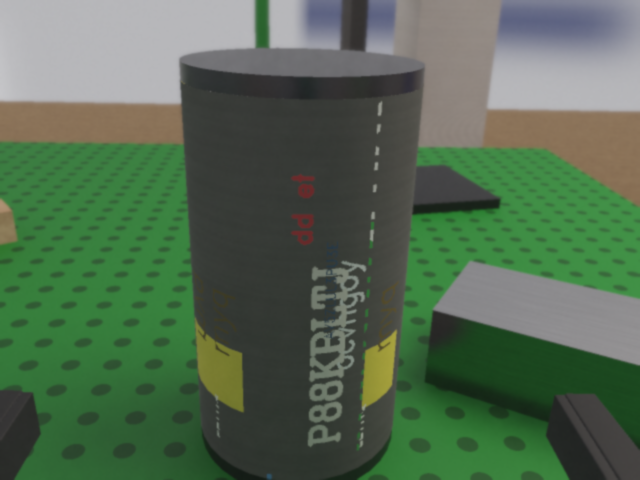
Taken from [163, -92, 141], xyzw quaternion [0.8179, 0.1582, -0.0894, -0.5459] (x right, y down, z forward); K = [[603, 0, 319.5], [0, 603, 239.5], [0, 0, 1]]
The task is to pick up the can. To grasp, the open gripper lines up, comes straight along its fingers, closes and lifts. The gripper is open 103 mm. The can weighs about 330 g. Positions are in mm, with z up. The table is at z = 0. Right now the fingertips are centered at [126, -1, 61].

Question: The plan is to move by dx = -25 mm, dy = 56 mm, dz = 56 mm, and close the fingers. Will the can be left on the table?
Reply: No.

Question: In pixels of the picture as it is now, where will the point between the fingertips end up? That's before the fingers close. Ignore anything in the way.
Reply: [297, 83]

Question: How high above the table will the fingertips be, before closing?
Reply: 117 mm
